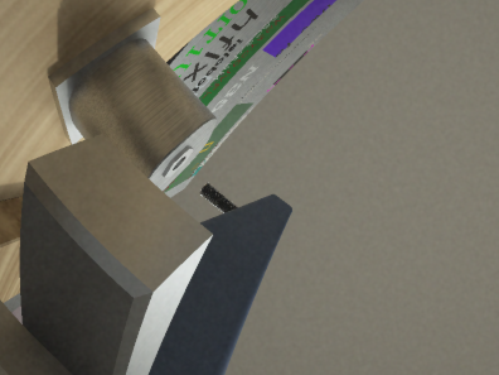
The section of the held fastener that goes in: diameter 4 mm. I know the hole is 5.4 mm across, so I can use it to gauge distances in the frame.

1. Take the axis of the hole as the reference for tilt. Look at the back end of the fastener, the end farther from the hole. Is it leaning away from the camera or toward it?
Toward it

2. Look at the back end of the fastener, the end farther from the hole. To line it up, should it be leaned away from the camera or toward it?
Away
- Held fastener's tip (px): (204,188)
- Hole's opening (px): (179,163)
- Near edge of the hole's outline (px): (178,161)
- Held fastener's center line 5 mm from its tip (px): (218,199)
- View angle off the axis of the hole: 80°
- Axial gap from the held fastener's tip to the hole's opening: 10.1 mm
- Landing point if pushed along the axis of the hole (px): (178,161)
